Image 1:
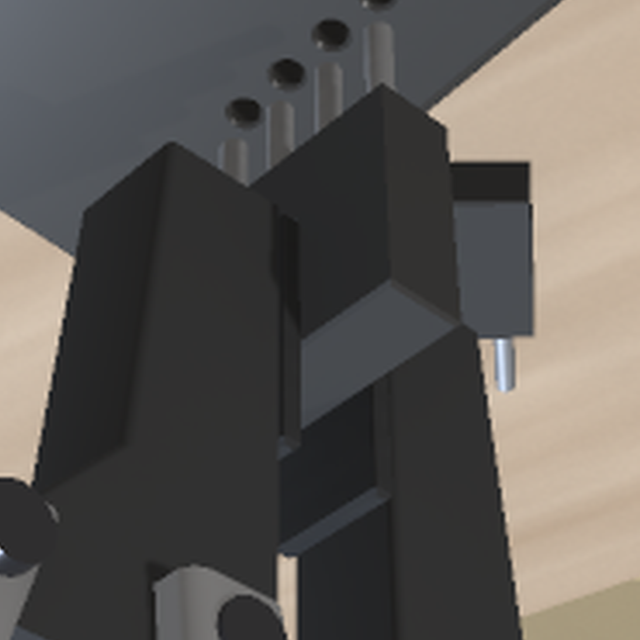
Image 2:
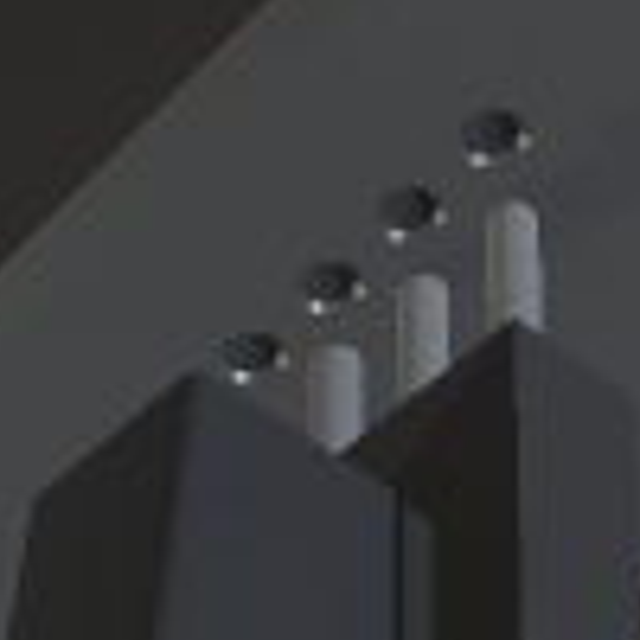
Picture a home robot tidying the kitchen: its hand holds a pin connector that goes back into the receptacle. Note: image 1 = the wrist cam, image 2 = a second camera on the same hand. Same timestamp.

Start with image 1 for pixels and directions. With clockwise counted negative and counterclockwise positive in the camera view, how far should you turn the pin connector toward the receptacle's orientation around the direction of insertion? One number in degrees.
+3°
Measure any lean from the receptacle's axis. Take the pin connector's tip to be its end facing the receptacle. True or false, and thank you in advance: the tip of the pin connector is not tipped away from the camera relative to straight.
True
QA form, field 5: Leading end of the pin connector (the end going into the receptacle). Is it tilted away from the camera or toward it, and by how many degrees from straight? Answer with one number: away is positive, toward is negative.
-4°
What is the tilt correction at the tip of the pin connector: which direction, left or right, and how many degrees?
Right, 6°
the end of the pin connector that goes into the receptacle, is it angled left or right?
left
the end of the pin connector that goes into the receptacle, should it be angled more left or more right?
right
